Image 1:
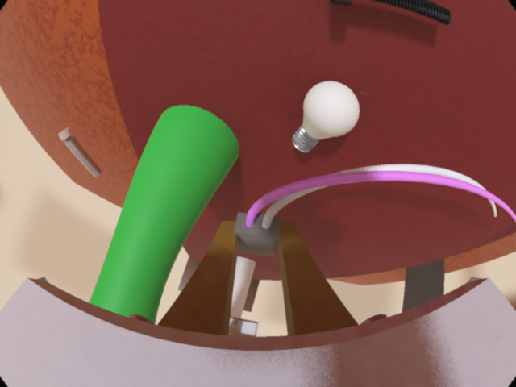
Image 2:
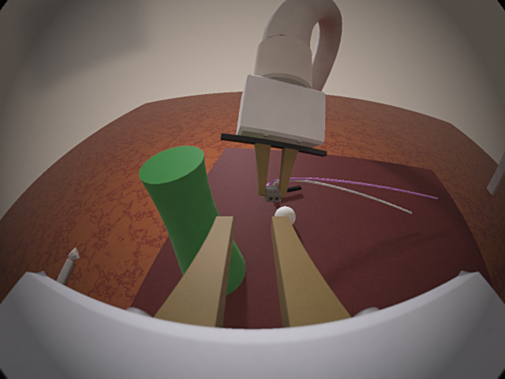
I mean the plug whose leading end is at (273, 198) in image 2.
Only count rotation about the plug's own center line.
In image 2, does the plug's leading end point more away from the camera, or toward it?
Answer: Toward
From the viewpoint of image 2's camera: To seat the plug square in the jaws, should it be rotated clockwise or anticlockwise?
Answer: Clockwise
